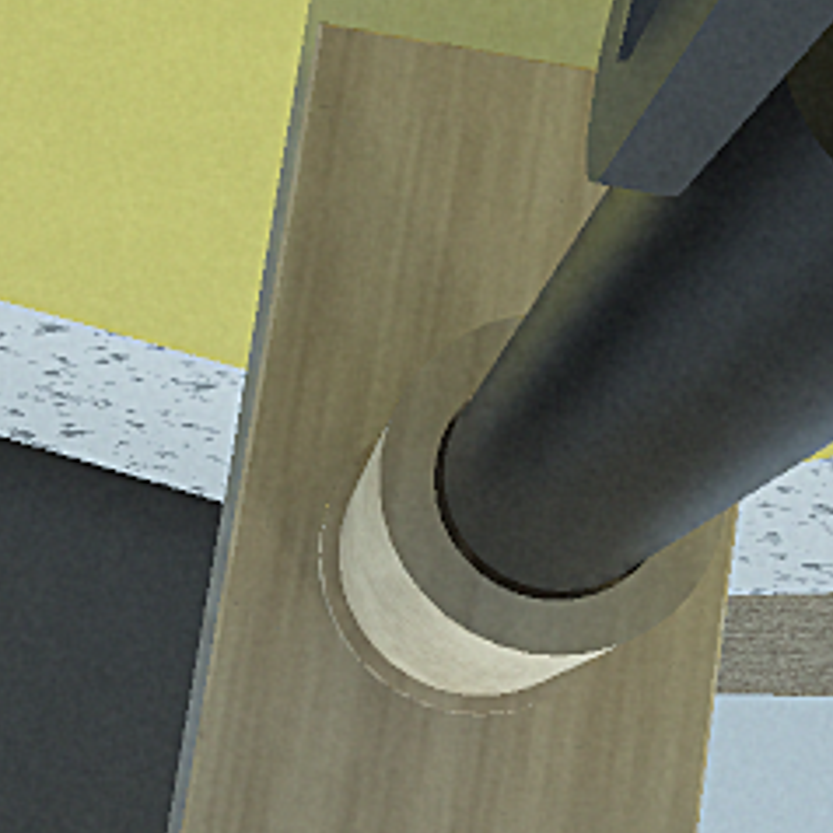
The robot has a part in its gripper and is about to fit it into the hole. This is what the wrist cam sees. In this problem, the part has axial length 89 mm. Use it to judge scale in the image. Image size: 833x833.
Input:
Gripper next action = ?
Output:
It's lined up and straight, so push it straight in.
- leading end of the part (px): (558, 476)
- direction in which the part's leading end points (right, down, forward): [-0.03, 0.15, 0.99]
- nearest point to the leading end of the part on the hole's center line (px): (558, 476)
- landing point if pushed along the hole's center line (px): (553, 481)
